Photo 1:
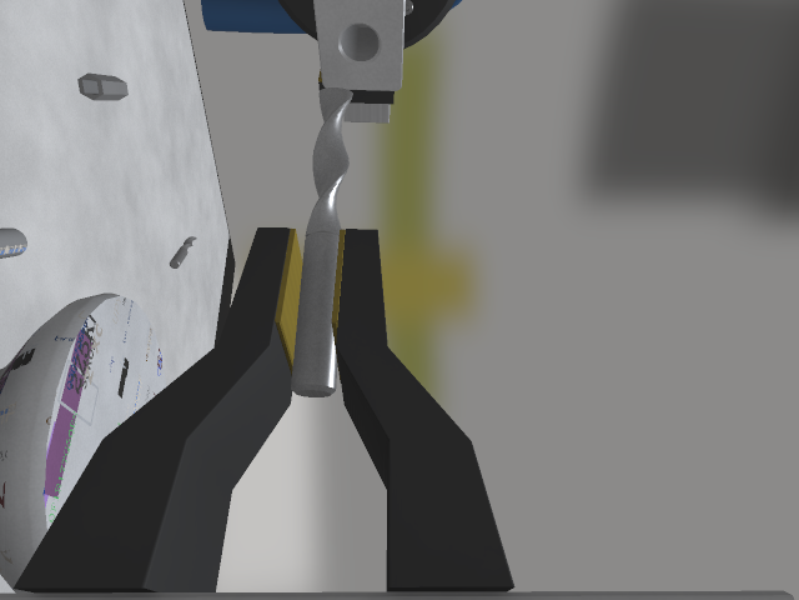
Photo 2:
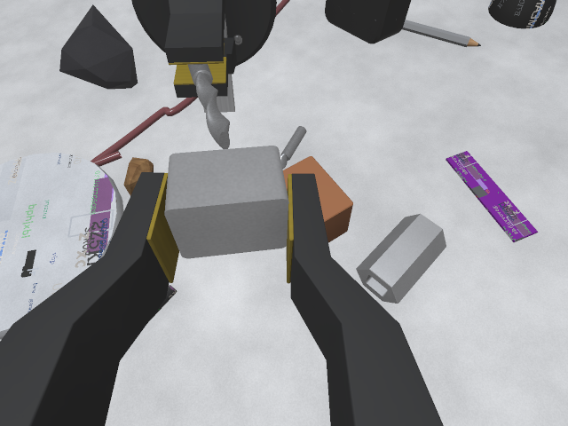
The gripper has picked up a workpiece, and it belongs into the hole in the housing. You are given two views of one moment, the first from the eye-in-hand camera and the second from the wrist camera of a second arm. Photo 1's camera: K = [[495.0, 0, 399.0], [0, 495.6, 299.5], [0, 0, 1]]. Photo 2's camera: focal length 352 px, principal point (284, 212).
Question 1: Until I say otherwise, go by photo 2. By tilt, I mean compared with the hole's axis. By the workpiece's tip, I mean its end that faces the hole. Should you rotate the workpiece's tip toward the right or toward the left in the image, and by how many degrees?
Toward the left, 10.5°
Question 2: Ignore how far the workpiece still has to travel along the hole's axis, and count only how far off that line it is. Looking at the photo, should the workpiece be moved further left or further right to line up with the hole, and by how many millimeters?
Further left, 1.0 mm
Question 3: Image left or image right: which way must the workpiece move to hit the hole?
Image left
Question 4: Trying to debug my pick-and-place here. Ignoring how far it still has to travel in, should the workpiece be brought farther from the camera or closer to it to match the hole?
Closer
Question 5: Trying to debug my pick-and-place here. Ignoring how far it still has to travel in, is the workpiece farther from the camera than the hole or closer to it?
Farther
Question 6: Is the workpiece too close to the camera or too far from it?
Too far
